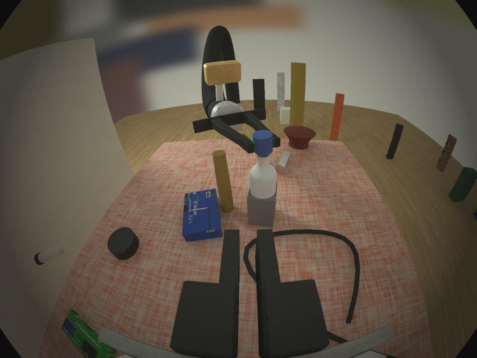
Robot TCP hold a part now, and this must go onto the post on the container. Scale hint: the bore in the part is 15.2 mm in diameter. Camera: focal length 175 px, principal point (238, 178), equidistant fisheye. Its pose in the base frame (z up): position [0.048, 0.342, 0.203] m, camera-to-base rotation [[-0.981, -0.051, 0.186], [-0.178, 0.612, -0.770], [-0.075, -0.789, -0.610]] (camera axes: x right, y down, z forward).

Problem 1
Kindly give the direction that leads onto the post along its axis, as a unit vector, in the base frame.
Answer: [0.00, 0.00, -1.00]
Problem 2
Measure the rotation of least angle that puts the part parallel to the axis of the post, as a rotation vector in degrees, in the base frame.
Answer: [5, -3, 0]
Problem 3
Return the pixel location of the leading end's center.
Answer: (263, 150)
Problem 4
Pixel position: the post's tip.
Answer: (263, 154)
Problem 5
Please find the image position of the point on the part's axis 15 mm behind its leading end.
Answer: (262, 138)
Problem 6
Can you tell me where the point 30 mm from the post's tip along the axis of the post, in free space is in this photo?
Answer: (263, 129)
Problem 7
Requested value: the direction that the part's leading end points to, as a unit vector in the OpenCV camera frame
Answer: [0.13, 0.73, 0.66]
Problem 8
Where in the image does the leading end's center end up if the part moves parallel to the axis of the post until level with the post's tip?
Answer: (263, 155)
